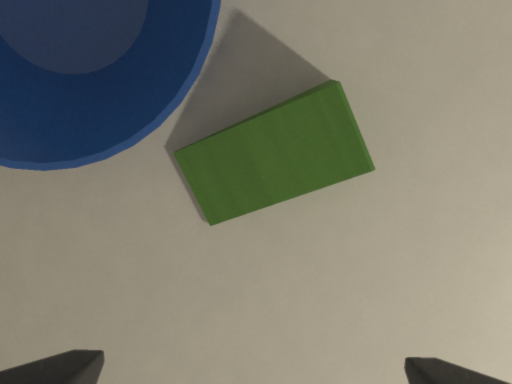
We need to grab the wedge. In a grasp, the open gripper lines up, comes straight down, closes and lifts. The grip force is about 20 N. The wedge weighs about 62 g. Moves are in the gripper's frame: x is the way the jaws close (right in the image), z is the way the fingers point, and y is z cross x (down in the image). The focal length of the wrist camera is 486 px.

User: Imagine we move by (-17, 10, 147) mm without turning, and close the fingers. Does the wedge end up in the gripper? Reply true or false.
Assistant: false
